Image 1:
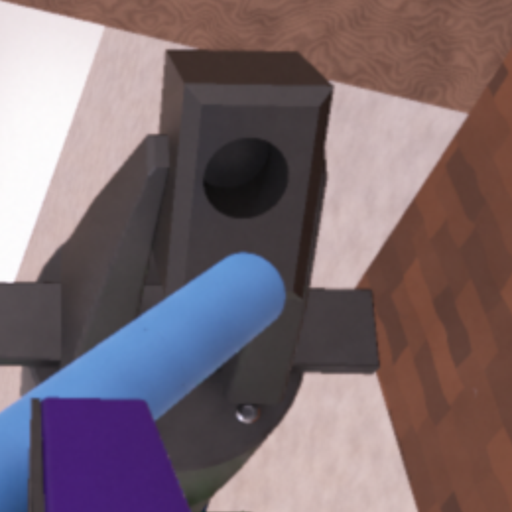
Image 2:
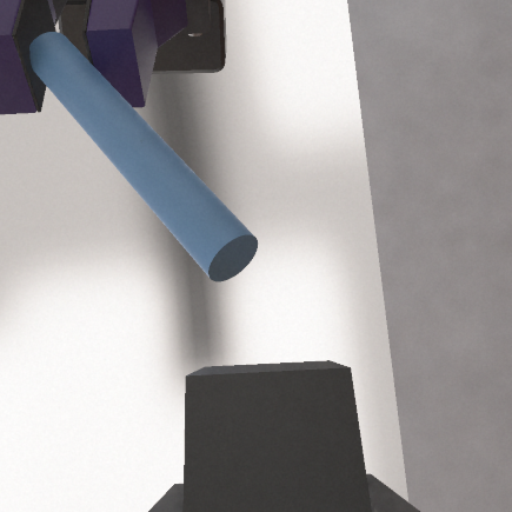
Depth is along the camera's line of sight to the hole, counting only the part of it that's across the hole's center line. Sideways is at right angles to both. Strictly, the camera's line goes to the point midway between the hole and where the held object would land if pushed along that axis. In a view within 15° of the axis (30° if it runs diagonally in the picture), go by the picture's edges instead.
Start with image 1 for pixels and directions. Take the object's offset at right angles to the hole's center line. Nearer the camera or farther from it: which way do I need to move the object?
Nearer the camera.

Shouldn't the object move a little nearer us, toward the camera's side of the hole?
Yes

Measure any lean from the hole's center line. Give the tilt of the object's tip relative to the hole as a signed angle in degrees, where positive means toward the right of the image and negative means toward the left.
+28°

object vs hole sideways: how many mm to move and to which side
6.6 mm, right

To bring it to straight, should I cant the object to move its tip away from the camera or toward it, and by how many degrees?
Tip toward the camera, 20°

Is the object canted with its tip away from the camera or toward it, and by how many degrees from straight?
Tip away from the camera, 20°
